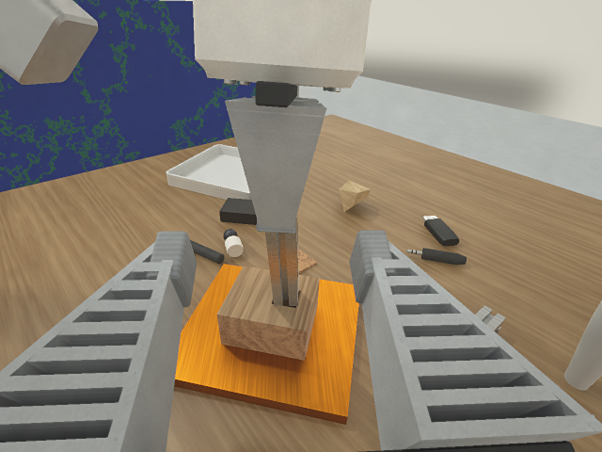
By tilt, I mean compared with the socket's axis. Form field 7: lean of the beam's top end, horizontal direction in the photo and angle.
Left, 2°

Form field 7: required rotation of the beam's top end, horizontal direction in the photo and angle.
Right, 2°

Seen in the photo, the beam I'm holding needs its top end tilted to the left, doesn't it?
No

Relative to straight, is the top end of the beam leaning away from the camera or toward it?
It leans 16 degrees toward the camera.

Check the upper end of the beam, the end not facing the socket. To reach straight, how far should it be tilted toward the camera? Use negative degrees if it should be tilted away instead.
-16°

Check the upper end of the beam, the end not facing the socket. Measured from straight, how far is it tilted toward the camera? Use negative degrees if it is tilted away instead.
16°

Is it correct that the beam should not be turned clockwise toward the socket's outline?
No

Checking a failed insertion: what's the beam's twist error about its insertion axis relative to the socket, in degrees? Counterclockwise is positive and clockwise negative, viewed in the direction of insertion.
11°
